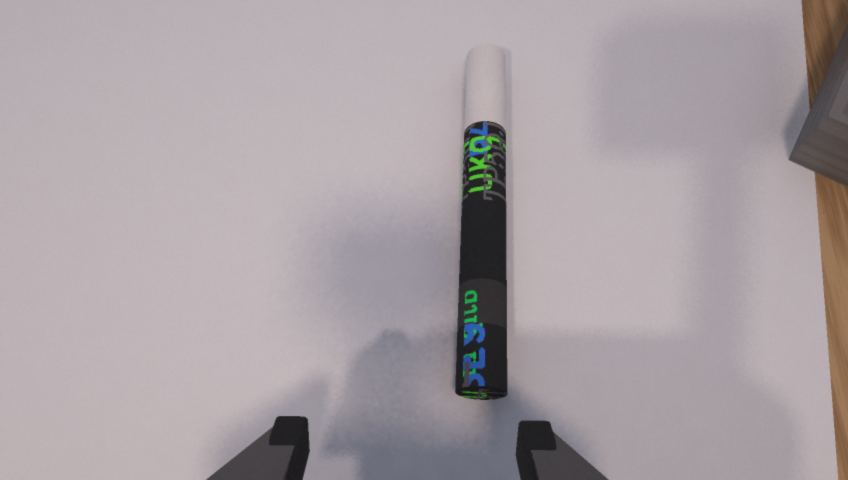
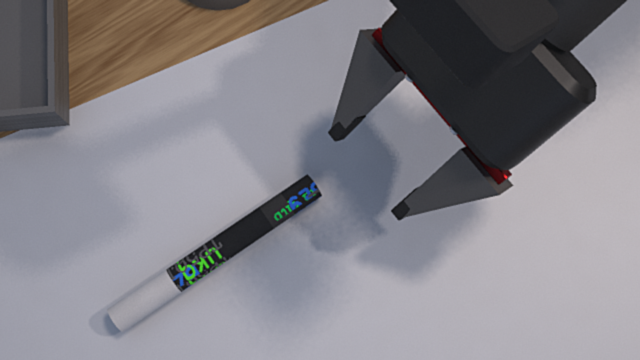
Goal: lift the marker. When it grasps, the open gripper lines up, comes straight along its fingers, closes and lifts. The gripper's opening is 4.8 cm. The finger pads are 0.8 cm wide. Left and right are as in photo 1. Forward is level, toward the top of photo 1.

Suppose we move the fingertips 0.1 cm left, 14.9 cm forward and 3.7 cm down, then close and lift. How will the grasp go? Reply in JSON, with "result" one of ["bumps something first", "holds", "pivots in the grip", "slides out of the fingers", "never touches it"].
{"result": "bumps something first"}

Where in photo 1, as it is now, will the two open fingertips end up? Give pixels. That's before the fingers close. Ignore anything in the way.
(352, 68) and (472, 71)

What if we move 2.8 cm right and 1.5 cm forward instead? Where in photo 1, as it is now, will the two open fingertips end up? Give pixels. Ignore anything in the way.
(431, 369) and (627, 373)

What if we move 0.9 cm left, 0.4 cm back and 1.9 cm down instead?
(283, 463) and (471, 466)

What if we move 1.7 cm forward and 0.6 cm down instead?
(318, 370) and (508, 374)
